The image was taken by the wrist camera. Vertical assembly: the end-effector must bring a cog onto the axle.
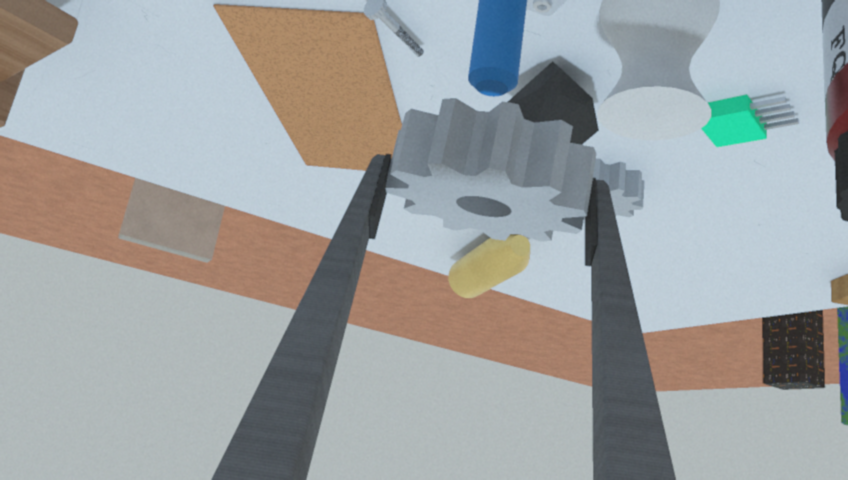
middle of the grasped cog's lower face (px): (495, 147)
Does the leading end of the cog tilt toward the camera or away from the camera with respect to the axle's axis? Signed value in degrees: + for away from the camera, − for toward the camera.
-2
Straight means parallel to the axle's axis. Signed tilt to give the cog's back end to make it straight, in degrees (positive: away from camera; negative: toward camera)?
-2°
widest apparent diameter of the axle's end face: 33 px
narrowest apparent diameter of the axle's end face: 17 px
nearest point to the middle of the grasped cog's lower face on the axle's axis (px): (485, 140)
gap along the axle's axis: 11 mm
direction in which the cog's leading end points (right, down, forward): [0.21, -0.94, 0.28]
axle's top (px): (491, 88)
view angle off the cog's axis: 66°
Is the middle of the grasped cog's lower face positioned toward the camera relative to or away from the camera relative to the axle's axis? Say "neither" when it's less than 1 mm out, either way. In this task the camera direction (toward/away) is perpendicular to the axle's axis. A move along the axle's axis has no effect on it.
away
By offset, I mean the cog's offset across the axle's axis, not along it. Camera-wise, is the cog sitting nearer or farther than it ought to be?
farther
